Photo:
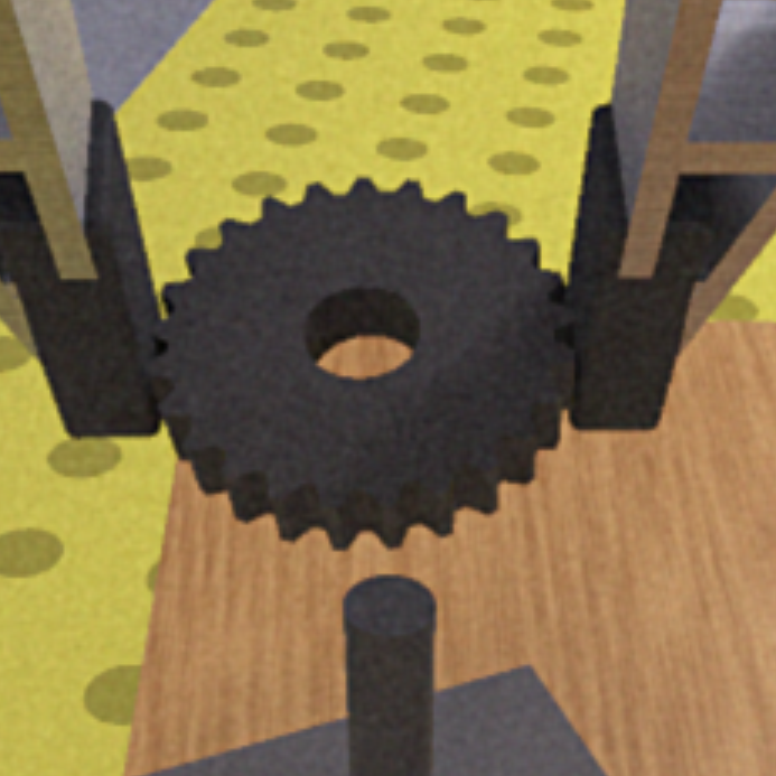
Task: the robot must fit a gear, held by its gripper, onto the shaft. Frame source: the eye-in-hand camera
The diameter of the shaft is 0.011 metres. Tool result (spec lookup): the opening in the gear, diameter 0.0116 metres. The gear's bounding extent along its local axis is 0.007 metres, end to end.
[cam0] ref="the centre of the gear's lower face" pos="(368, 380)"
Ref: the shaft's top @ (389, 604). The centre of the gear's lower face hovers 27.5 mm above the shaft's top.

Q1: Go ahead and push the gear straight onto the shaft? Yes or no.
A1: No. Swing the gear's back end 5° right and 17° away from the camera, pivoting on its bottom. Move the gear 1.9 mm right and 3.2 mm toward the camera. Then slide it straight on.
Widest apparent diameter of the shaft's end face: 94 px
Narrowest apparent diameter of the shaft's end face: 62 px
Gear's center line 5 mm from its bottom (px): (363, 345)
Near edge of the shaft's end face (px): (390, 636)
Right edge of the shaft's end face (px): (436, 604)
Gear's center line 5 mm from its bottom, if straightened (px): (367, 336)
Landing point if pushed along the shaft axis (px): (372, 586)
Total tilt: 17°
